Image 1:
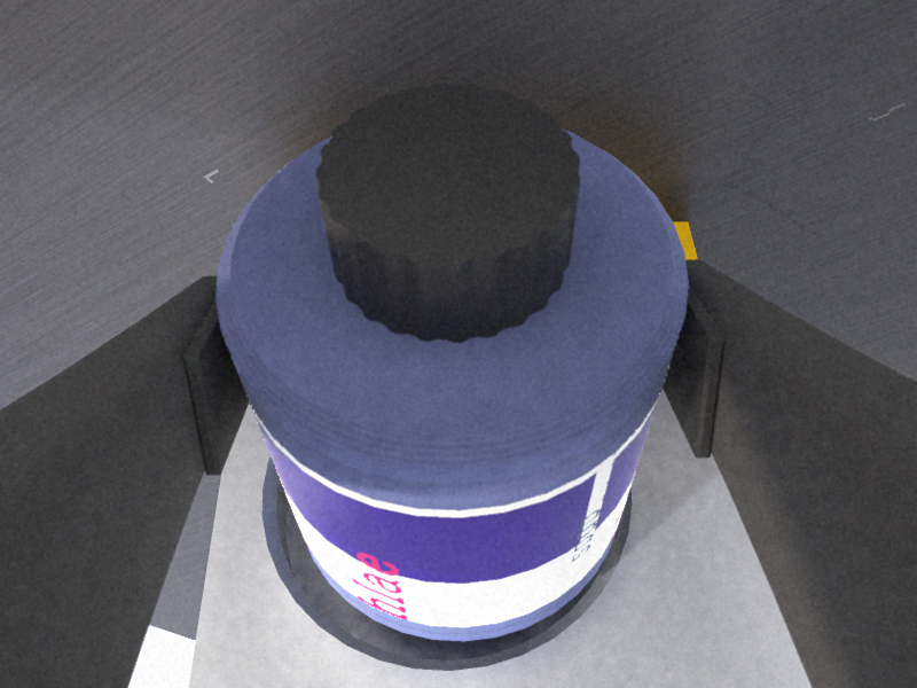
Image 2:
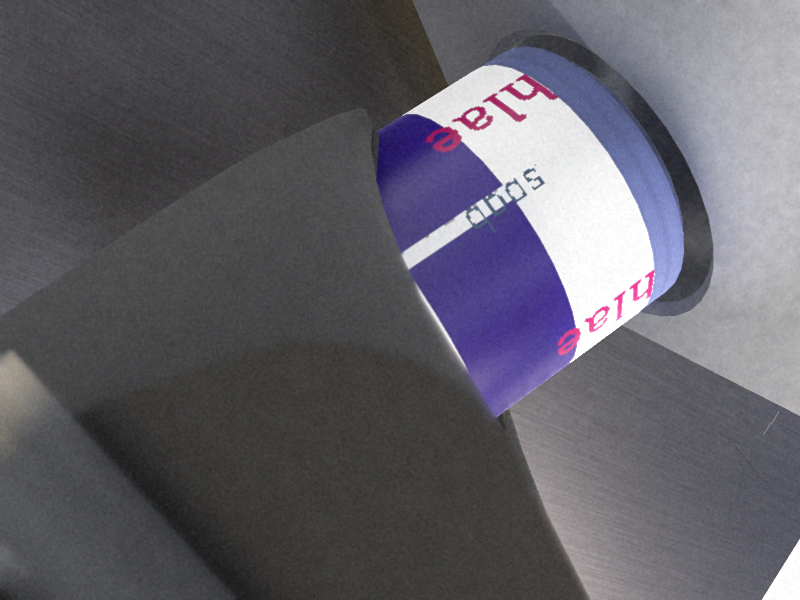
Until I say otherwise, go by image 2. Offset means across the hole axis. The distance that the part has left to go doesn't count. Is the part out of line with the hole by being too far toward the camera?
Yes
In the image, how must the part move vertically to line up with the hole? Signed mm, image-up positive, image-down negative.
-1.5 mm
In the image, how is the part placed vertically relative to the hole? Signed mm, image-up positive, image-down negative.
+1.5 mm
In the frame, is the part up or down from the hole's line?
It's up from the line in the frame.
